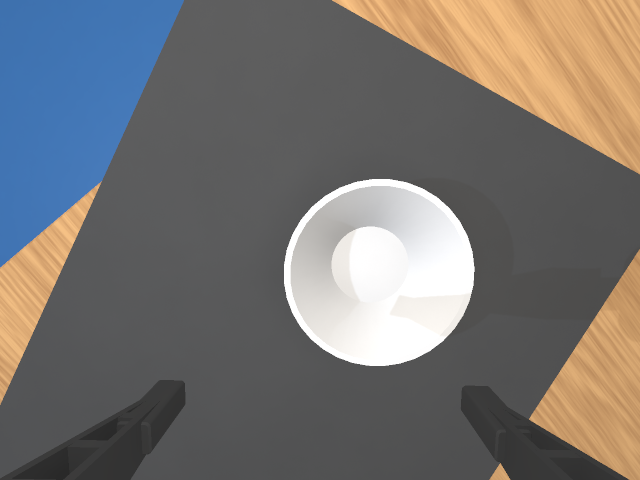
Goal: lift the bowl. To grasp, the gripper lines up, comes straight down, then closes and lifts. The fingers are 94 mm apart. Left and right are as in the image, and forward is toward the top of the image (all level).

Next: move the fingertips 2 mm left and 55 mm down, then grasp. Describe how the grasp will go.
The fingers miss it, and close on air.

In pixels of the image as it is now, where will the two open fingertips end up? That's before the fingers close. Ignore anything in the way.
[229, 330] and [410, 333]

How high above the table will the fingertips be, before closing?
44 mm
